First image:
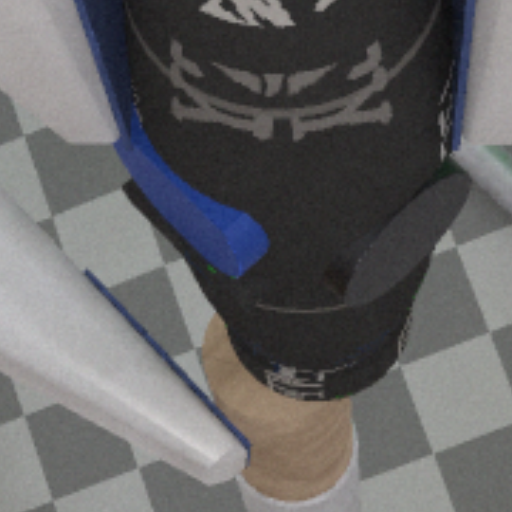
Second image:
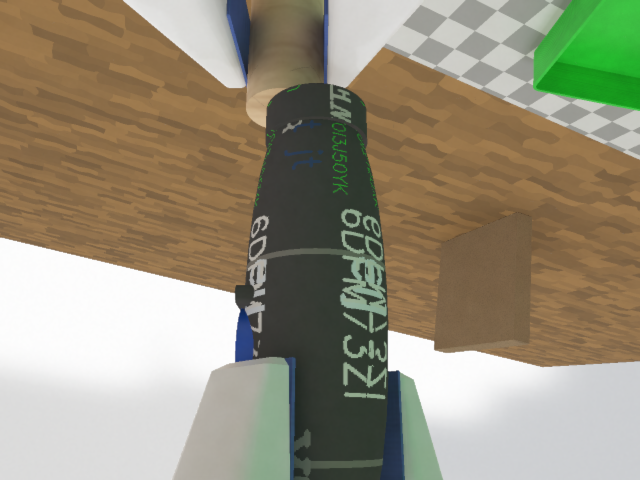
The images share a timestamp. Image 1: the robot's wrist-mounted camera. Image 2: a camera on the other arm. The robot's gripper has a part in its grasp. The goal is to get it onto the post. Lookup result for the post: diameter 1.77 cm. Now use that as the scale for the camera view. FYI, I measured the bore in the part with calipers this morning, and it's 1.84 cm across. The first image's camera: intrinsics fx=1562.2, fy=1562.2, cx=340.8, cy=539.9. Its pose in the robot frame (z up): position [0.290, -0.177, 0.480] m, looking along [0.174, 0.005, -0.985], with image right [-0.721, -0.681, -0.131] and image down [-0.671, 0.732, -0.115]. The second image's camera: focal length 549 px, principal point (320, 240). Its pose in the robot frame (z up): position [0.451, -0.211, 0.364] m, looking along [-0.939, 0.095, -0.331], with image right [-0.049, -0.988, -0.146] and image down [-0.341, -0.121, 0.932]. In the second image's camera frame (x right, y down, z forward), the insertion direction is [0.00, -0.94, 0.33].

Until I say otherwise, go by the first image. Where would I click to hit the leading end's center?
(318, 313)
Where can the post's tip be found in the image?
(274, 350)
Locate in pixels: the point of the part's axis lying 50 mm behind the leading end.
(298, 116)
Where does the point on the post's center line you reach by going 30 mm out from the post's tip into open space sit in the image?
(255, 253)
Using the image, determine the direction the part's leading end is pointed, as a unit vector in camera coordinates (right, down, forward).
[0.02, 0.21, 0.98]
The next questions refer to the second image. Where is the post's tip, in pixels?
(285, 110)
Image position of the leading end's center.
(316, 112)
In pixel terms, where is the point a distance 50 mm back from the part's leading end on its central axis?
(315, 331)
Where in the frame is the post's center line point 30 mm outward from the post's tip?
(282, 235)
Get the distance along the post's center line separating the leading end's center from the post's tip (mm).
0.2 mm
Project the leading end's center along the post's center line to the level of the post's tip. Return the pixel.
(316, 111)
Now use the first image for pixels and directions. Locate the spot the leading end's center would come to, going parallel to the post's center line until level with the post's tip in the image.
(318, 313)
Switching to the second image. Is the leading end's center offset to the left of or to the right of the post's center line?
Right
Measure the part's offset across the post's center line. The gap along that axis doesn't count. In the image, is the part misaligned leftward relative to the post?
No
